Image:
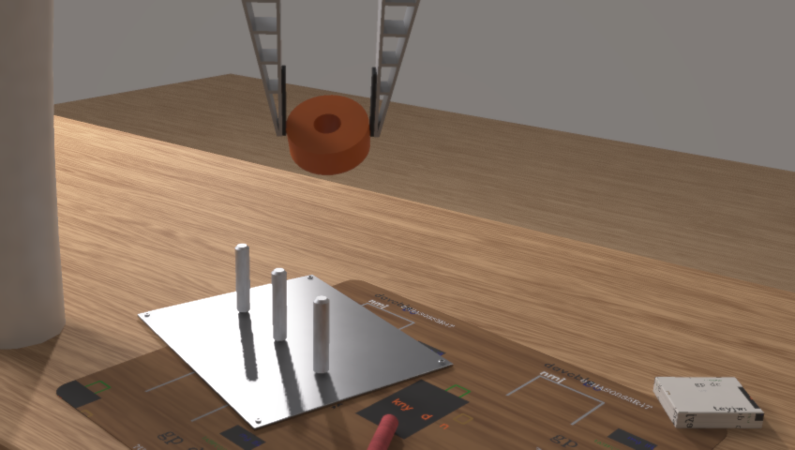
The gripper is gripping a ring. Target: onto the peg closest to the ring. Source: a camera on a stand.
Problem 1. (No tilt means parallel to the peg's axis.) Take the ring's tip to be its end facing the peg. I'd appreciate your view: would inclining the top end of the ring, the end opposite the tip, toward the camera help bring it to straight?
No
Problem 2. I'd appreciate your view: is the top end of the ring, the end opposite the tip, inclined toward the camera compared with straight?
Yes
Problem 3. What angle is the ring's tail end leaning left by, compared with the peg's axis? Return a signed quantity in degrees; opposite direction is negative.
5.5
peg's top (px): [321, 298]
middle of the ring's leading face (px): [330, 145]
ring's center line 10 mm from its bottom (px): [328, 133]
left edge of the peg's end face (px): [316, 298]
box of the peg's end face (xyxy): [316, 295, 326, 300]
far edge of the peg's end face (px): [321, 295]
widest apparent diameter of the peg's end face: 10 px
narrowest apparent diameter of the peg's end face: 4 px
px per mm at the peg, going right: 1.6
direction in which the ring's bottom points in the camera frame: [0.03, 0.63, 0.78]
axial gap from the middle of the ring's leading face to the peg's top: 98 mm
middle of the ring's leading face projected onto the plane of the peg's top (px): [328, 296]
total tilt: 32.2°
